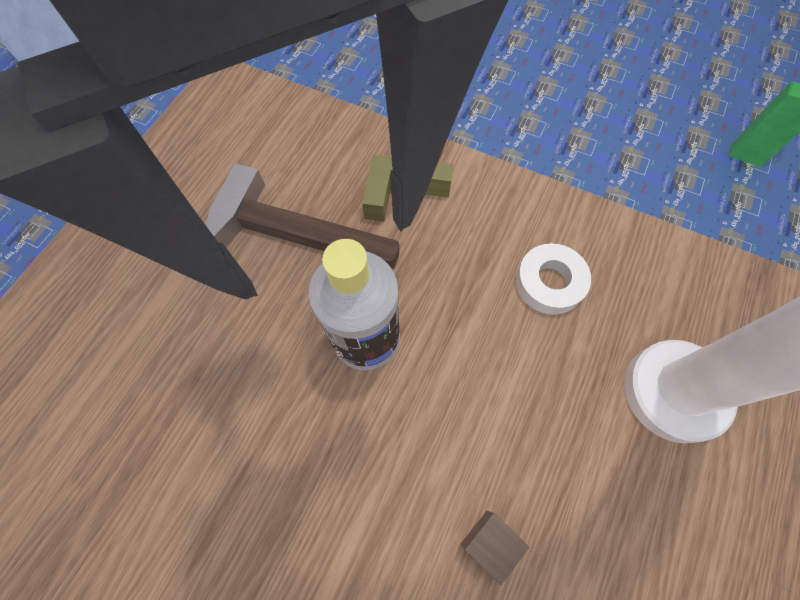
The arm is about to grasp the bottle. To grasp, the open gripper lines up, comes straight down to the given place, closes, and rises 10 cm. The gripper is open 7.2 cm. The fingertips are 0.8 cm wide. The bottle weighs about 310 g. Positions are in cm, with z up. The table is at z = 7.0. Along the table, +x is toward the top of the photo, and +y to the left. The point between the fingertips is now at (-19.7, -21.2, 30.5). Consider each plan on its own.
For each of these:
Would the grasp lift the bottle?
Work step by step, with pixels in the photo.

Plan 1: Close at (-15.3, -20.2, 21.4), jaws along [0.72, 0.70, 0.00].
Open fingertips: (305, 229) and (374, 295)
Their height above the table: 14.4 cm
Way in: clear.
The fingers overlap it by 2.4 cm from their tips.
Width at the pads: 2.9 cm
Once gripped, the pads press on it head-on.
Weight: about 310 g
Center of mass: (359, 312), 0.1 cm horizontally from the middle of where it's gripped
The pads can hold that.
Answer: Yes

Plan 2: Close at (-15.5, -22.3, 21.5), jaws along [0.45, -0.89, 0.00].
Open fingertips: (320, 284) and (415, 241)
Their height above the table: 14.5 cm
Way in: clear.
The fingers overlap it by 2.2 cm from their tips.
Width at the pads: 3.0 cm
Once gripped, the pads press on it head-on.
Weight: about 310 g
Center of mass: (359, 312), 0.1 cm horizontally from the middle of where it's gripped
The pads can hold that.
Answer: Yes

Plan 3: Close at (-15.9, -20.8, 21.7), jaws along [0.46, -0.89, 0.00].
Open fingertips: (296, 290) and (393, 245)
Their height above the table: 14.7 cm
Way in: clear.
The fingers overlap it by 2.0 cm from their tips.
Width at the pads: 2.7 cm
Once gripped, the pads press on it head-on.
Weight: about 310 g
Center of mass: (359, 312), 0.4 cm horizontally from the middle of where it's gripped
The pads can hold that.
Answer: Yes

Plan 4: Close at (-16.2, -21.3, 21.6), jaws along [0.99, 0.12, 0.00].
Open fingertips: (349, 226) and (357, 322)
Their height above the table: 14.6 cm
Way in: clear.
The fingers overlap it by 2.2 cm from their tips.
Width at the pads: 2.7 cm
Once gripped, the pads press on it head-on.
Weight: about 310 g
Center of mass: (359, 312), 0.4 cm horizontally from the middle of where it's gripped
The pads can hold that.
Answer: Yes

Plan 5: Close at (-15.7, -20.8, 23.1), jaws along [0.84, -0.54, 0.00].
Open fingertips: (310, 298) and (374, 214)
Their height above the table: 16.1 cm
Way in: clear.
The fingers overlap it by 0.6 cm from their tips.
Width at the pads: 2.7 cm
Once gripped, the pads press on it head-on.
Weight: about 310 g
Center of mass: (359, 312), 0.5 cm horizontally from the middle of where it's gripped
The pads can hold that.
Answer: Yes
